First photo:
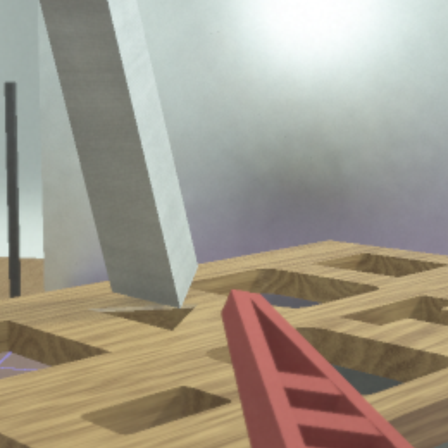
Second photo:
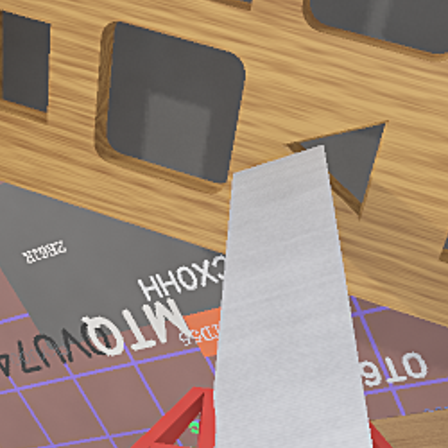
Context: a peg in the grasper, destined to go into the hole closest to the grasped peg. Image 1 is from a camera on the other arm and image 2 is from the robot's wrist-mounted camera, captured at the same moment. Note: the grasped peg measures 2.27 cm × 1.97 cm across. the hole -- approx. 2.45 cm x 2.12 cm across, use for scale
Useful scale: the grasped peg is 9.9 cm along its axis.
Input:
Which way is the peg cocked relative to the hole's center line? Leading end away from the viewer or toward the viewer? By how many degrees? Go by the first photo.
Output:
away, 12°

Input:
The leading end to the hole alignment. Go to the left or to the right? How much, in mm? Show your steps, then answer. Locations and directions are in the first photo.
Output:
Leading end at (163, 288), hole at (152, 313)
Gap along the axis ≈ 3.0 mm
Pushed straight in, it lands at (163, 300)
Its miss has a component of 11.4 px to the right
Scale that way ≈ 4.3 px/mm
Offset = 11.4 / 4.3 = 2.7 mm
Final answer: left, 2.7 mm

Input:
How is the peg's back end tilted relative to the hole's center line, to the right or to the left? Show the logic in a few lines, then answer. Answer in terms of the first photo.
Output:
Leading end at (163, 288)
50 mm back along its center line: (116, 92)
If it were straight, that would be at (158, 83)
The difference has a component of 41.2 px to the left
At about 4.24 px/mm, that's 41.2 / 4.24 = 9.7 mm
Its back end leans asin(9.7 / 50) = 11° that way, so its leading end points to the right
Final answer: left

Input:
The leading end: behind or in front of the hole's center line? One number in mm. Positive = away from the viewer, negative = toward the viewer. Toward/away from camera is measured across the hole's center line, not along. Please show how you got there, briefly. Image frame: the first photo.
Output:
The first photo: leading end at (163, 288), hole at (152, 313)
The second photo: leading end at (286, 182), hole at (342, 163)
Let g be the gap along the axis, d the offset away from the first photo's camera, and s the offset to the right in the first photo
s ≈ 2.6 mm
In the first photo it looks 6.1 mm out along the axis: 0.97 g + 0.23 d = 6.1
In the second photo it looks 10.4 mm out along the axis: 0.4 g + 0.77 d - 0.49 s = 10.4
Solving: g = 3.1 mm, d = 13.6 mm
Final answer: 13.6
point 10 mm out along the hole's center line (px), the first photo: (151, 270)
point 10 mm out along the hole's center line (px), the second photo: (333, 179)
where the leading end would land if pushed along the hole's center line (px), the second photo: (289, 178)

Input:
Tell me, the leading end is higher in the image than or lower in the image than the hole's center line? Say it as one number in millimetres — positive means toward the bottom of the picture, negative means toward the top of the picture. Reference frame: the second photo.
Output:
5.4

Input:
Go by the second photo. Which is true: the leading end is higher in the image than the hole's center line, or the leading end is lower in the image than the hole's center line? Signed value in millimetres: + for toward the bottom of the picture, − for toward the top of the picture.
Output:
5.4

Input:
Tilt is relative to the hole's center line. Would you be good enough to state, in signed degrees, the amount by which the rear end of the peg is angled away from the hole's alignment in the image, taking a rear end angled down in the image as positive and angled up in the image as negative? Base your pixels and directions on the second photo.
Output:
+3°

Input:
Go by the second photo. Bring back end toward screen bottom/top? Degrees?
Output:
Toward screen top, 3°
